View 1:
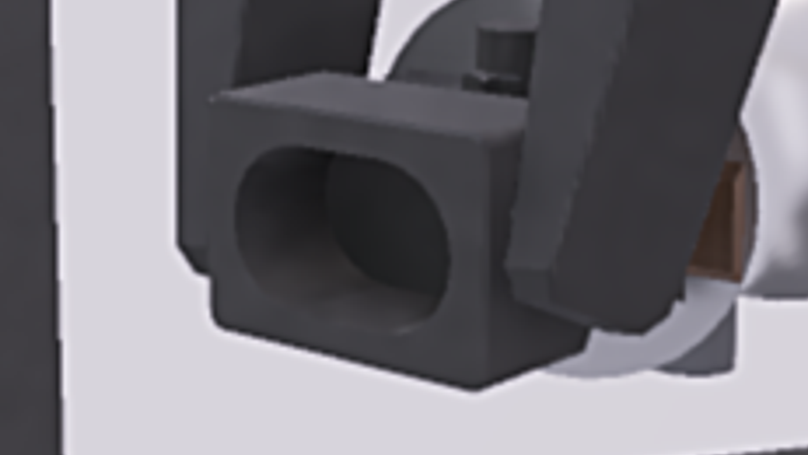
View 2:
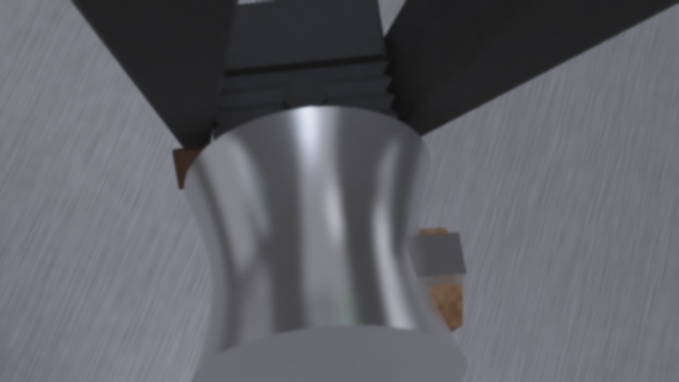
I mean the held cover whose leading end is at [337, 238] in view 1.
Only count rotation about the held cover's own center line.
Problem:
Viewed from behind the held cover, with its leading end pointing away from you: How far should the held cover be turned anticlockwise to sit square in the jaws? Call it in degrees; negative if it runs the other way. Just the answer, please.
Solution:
-7
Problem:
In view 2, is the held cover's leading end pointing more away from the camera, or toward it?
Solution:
Away
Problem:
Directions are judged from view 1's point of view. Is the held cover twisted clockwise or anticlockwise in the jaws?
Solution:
Clockwise
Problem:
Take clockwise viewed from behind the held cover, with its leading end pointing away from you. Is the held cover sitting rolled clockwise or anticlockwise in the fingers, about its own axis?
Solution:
Anticlockwise
